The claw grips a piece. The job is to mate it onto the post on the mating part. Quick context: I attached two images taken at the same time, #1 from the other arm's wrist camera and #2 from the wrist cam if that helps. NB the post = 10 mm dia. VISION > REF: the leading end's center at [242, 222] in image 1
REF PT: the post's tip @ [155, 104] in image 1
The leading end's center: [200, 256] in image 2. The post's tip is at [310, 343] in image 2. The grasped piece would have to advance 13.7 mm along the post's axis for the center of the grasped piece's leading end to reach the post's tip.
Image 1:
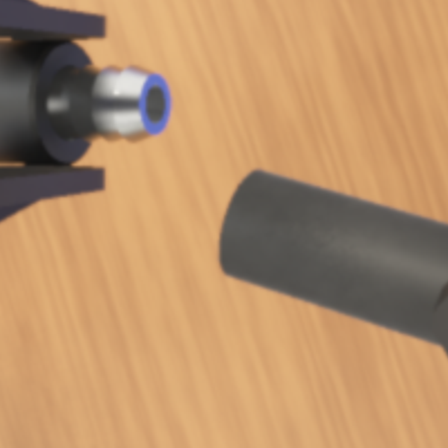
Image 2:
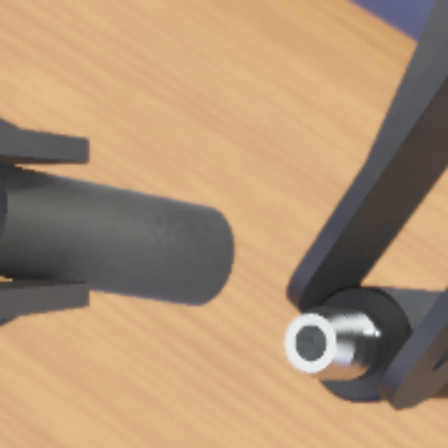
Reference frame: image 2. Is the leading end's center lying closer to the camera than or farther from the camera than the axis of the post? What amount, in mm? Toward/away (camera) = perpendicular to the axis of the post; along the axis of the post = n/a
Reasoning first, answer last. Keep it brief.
Image 2: leading end at [200, 256], post at [310, 343]
Image 1: leading end at [242, 222], post at [155, 104]
Let g be the gap along the axis, d the offset away from image 2's camera, and s the offset downward in image 2
s ≈ -10.7 mm
In image 2 it looks 14.3 mm out along the axis: 0.49 g + 0.87 d + 0.04 s = 14.3
In image 1 it looks 10.5 mm out along the axis: 0.86 g + 0.33 d + 0.4 s = 10.5
Solving: g = 13.6 mm, d = 9.2 mm
Answer: Farther, 9.2 mm
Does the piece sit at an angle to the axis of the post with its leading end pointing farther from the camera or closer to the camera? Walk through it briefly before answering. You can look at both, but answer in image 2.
If it were straight, the piece would be seen about 33° from end-on
It's seen about 47° from end-on
Its rear end leans 47 - 33 = 14° farther from the camera, so its leading end points closer to the camera
Answer: Closer
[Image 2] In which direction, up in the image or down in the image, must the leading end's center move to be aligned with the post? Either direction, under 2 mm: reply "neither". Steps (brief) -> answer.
Leading end at [200, 256], post at [310, 343]
Gap along the axis ≈ 13.7 mm
Pushed straight on, it lands at [255, 261]
Its miss has a component of 79.0 px up in the image
Scale that way ≈ 7.38 px/mm
Offset = 79.0 / 7.38 = 10.7 mm
Answer: Down
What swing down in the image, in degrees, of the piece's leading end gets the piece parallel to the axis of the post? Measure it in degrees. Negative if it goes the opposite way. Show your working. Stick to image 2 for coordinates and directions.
Leading end at [200, 256]
30 mm back along its center line: [17, 223]
If it were straight, that would be at [58, 243]
The difference has a component of 19.0 px up in the image
At about 8.52 px/mm, that's 19.0 / 8.52 = 2.2 mm
Its rear end leans asin(2.2 / 30) = 4° that way, so its leading end points down in the image
Answer: -4
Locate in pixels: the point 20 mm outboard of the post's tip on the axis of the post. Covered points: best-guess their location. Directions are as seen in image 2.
[230, 342]
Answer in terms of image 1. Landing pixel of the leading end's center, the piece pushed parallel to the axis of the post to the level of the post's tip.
[144, 216]
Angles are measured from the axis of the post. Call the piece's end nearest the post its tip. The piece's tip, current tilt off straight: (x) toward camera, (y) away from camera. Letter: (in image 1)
x
